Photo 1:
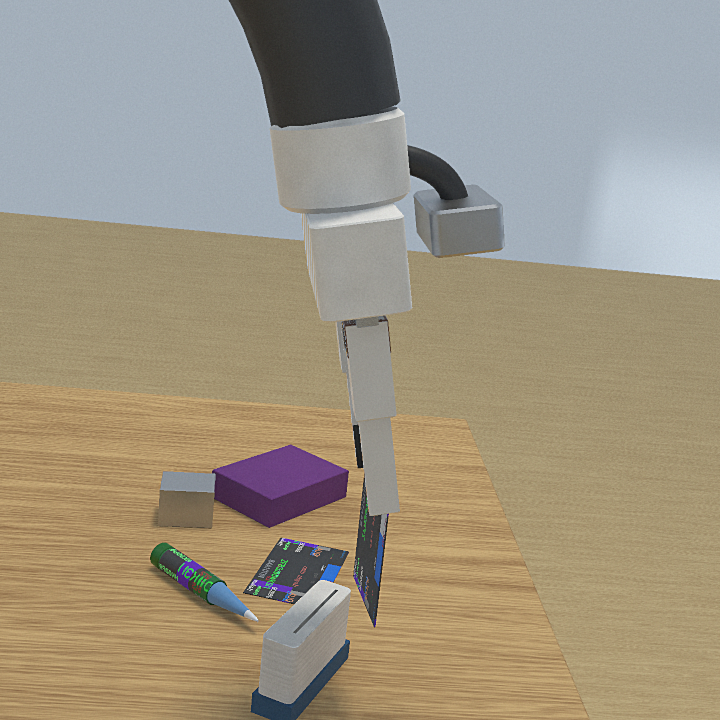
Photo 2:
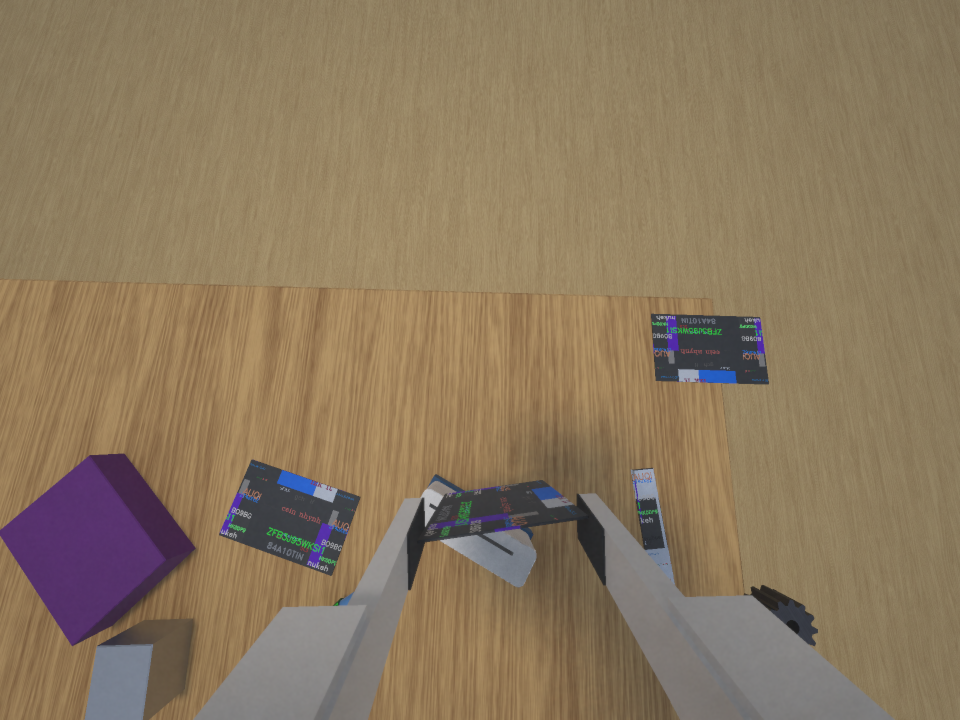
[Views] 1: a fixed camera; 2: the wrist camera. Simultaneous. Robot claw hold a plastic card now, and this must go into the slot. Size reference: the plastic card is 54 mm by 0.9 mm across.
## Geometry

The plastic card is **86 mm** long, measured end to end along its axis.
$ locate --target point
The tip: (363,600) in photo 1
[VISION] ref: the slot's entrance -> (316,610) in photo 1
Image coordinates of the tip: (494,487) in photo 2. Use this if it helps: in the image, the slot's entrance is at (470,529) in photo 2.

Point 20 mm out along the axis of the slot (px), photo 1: (319,580)
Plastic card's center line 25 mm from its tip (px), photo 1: (368,561)
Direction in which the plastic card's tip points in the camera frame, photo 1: [-0.10, 0.95, 0.30]
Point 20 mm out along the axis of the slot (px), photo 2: (469,539)
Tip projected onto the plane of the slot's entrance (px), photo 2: (493,483)
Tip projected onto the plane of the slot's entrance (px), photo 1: (360,625)
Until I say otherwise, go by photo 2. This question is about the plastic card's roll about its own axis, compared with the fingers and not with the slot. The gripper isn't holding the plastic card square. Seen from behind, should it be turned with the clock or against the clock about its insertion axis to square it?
It should be turned with the clock.
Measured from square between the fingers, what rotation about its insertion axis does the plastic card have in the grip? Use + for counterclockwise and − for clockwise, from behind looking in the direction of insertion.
6°
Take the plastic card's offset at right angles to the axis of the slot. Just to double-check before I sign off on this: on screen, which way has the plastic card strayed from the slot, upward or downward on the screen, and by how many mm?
Upward, 25.0 mm
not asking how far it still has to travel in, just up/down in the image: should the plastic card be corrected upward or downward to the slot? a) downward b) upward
a
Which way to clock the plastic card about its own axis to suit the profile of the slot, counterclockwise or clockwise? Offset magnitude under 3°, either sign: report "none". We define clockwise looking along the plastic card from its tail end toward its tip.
Clockwise
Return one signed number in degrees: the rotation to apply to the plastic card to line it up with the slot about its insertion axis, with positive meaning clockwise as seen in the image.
37
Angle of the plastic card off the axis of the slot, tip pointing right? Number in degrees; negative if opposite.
0
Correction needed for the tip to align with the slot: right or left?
Left
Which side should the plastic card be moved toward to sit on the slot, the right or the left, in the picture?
left
